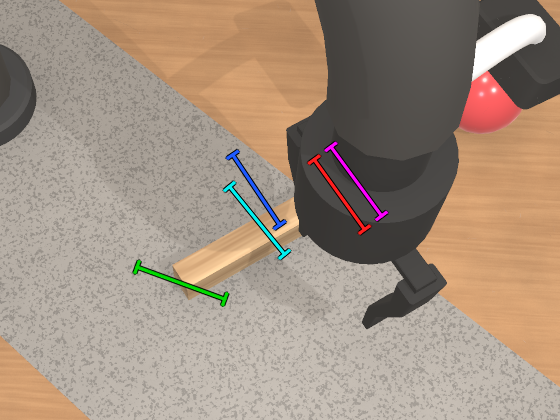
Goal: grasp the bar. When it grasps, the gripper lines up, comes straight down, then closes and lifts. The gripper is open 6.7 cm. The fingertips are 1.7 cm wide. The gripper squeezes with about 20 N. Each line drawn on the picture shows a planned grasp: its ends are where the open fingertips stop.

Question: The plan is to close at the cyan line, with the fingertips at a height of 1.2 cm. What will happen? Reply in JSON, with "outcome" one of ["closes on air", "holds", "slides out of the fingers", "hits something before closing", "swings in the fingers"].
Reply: {"outcome": "holds"}
